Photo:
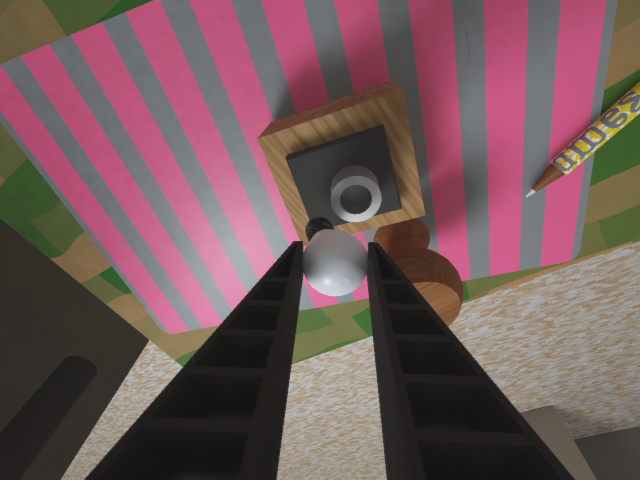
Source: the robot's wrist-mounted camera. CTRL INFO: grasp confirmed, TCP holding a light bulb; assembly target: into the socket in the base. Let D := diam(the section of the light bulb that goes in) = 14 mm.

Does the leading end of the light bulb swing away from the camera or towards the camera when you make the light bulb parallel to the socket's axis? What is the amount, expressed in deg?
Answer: towards, 1°

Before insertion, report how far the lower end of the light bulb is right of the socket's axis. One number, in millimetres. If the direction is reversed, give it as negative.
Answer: -18.3

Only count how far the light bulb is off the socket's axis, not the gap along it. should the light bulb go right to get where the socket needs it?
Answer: yes

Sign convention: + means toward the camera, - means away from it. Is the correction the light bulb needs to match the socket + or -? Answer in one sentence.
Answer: The correction is +.

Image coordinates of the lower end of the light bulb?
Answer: [318, 228]

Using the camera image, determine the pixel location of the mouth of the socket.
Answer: [355, 199]

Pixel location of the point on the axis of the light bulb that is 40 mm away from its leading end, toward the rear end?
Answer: [341, 275]

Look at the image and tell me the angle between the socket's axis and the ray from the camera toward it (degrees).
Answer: 25°

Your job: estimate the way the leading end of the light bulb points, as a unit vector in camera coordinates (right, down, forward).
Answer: [-0.23, -0.50, 0.84]

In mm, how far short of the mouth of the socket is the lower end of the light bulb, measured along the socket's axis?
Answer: 4.0 mm

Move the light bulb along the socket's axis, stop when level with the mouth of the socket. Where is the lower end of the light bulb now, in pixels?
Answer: [318, 224]

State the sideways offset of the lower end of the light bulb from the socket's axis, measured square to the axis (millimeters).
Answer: 23.0 mm
